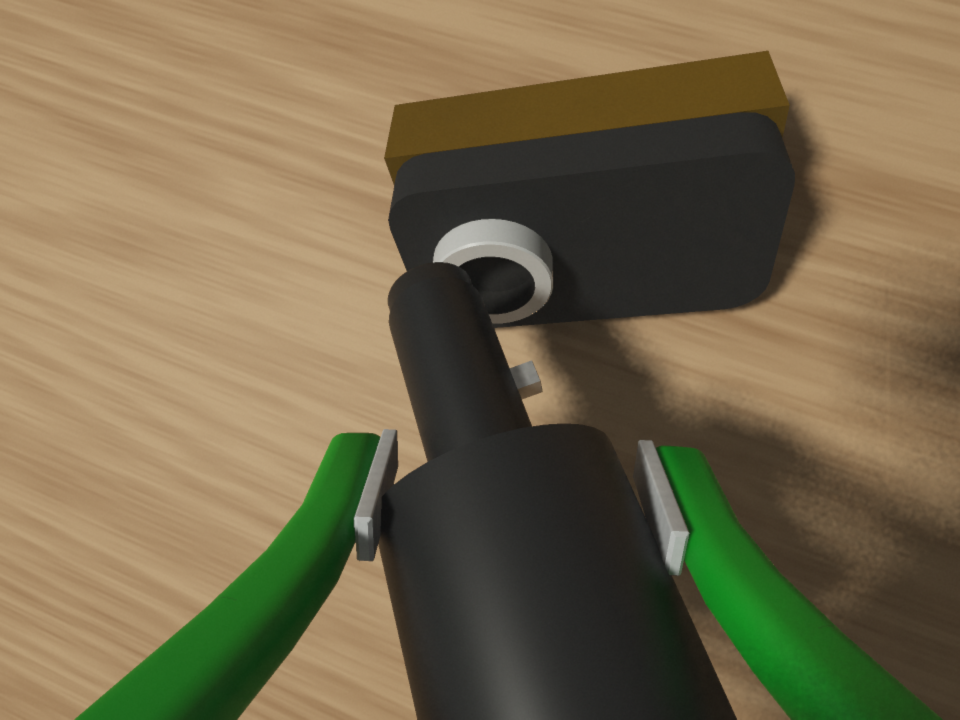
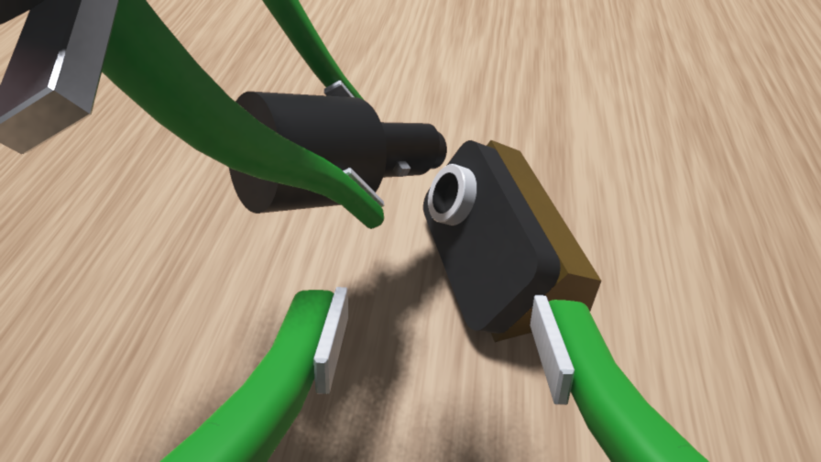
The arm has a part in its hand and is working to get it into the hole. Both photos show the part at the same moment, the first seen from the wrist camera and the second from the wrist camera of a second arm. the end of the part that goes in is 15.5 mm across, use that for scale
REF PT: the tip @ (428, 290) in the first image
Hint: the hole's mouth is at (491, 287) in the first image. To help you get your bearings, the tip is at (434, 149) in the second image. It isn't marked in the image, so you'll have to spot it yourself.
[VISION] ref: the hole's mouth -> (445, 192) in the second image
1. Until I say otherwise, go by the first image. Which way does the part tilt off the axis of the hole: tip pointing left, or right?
left
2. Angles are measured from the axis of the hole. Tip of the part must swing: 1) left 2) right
2
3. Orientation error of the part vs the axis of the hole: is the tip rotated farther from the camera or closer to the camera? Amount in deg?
1° closer
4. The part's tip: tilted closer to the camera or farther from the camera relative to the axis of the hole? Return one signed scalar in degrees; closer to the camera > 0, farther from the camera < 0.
1
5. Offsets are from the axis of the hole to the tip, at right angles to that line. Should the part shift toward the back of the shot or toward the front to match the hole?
Toward the back
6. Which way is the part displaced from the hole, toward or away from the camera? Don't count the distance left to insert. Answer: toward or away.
toward
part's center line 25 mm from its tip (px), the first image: (468, 407)
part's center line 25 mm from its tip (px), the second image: (385, 150)
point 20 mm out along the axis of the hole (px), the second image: (404, 181)
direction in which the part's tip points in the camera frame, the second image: [0.75, -0.12, 0.65]
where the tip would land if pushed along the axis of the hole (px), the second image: (455, 156)
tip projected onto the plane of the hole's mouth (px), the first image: (433, 247)
